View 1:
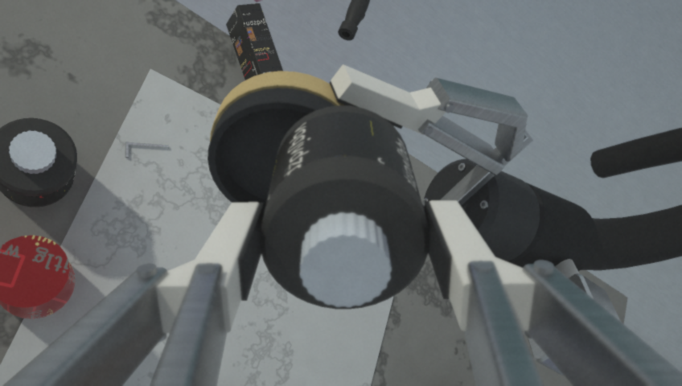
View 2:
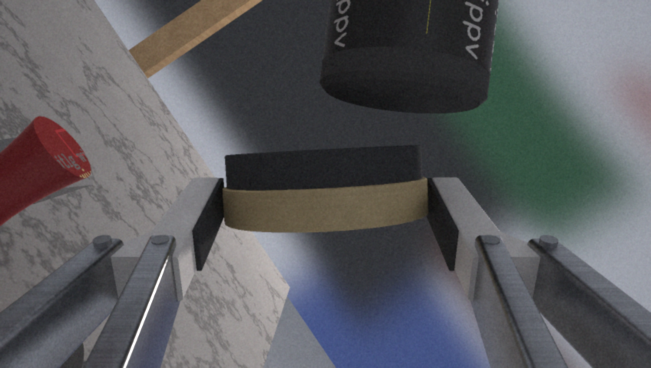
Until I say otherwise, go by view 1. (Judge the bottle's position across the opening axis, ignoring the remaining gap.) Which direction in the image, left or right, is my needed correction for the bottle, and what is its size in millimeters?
Left, 25 mm
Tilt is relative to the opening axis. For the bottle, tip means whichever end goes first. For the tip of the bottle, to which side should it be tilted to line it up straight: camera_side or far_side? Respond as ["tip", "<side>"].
["tip", "camera_side"]
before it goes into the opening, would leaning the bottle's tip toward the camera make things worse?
no
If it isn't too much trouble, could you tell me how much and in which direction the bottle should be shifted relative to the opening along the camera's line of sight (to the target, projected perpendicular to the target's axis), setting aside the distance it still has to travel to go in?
17 mm away from the camera
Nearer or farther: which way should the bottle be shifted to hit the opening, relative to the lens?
Farther
